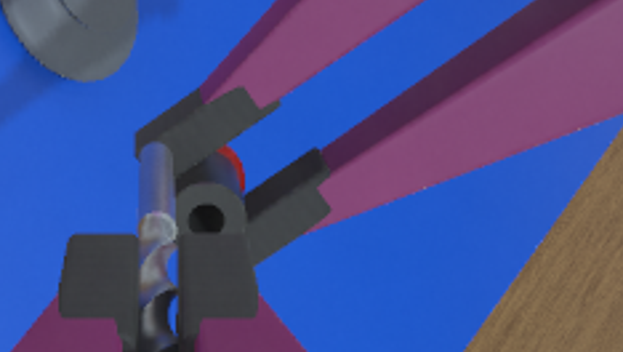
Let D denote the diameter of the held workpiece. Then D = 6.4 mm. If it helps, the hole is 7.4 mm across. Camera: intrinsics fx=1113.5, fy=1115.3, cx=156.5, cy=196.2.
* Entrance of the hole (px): (206, 221)
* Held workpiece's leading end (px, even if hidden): (156, 157)
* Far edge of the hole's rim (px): (207, 238)
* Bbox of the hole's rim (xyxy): [187, 203, 224, 238]
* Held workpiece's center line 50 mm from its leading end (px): (157, 260)
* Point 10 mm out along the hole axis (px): (208, 240)
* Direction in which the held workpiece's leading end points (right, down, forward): [0.00, -0.34, 0.94]
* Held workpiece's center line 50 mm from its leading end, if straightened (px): (156, 261)
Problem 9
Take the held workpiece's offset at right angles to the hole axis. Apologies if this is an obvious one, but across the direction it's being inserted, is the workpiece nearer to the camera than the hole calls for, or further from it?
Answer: nearer
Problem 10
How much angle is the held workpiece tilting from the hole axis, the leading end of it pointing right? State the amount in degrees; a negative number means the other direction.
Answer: 0
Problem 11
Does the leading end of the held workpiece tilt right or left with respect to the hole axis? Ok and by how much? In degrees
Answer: 0 deg
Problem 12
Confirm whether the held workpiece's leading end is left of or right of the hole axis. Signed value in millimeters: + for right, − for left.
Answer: -9.0
